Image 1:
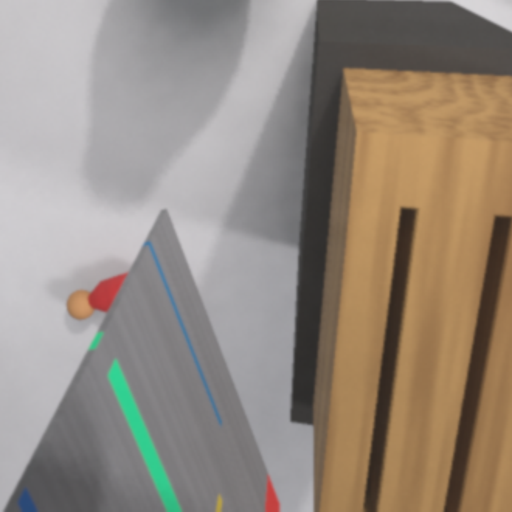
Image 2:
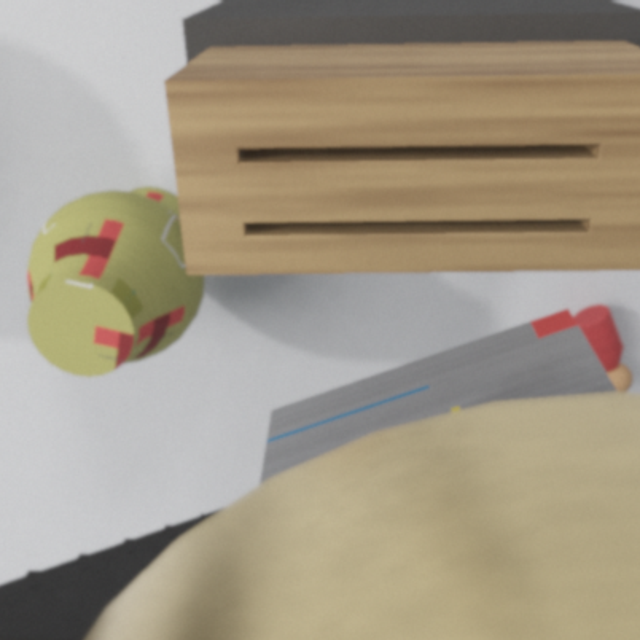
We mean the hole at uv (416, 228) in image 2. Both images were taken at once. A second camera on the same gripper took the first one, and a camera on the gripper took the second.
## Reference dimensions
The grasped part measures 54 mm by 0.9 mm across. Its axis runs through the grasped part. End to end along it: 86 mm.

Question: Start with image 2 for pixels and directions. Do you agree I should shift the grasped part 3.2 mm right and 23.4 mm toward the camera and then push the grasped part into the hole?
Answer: No. Twist the grasped part 20° clockwise, as seen from its tail end. Then make that move, and guide it straight in.

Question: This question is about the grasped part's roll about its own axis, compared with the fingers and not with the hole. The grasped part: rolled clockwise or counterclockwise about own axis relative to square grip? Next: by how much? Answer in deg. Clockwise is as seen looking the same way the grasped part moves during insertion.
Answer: Counterclockwise, 20°
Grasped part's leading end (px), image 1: [224, 366]
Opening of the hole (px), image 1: [386, 382]
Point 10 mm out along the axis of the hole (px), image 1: [394, 432]
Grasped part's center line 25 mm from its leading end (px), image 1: [196, 507]
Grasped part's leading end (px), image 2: [415, 362]
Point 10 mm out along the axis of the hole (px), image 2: [420, 249]
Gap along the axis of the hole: 1.0 mm
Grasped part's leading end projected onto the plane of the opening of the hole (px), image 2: [415, 359]
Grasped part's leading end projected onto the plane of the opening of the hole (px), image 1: [225, 361]

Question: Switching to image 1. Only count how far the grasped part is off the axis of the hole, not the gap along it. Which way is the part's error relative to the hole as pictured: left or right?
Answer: Left

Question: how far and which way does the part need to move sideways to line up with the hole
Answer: 23.6 mm right
